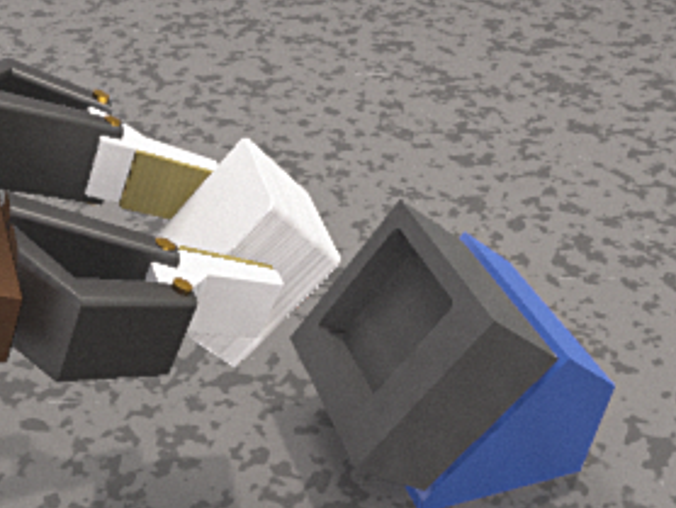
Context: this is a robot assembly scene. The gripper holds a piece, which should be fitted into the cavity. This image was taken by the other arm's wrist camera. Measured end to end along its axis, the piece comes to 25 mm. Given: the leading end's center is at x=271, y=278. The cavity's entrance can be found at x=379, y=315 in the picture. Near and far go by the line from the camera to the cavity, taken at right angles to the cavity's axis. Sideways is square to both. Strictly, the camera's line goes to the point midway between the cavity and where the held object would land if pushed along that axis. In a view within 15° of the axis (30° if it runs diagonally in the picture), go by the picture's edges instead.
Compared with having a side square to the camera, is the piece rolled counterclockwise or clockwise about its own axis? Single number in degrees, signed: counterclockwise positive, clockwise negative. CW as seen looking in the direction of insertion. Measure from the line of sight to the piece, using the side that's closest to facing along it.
-16

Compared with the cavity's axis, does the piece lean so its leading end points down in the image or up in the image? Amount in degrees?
10° down

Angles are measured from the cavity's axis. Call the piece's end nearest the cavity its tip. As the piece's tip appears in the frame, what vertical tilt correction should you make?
Tip tilted up

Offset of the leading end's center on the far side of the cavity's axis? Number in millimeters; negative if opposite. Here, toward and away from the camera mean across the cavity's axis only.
0.1

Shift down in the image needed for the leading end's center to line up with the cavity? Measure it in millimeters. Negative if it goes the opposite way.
-4.7

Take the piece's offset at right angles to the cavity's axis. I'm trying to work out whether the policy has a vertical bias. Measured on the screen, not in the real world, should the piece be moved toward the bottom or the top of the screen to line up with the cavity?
Top

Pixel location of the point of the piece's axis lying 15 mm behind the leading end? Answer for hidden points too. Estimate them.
x=232, y=247

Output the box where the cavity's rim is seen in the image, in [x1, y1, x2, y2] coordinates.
[316, 225, 455, 407]

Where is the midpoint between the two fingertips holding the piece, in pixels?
x=234, y=244

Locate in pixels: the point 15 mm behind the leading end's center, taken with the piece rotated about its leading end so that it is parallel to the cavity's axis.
x=229, y=257

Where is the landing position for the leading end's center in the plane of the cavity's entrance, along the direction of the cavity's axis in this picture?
x=372, y=328
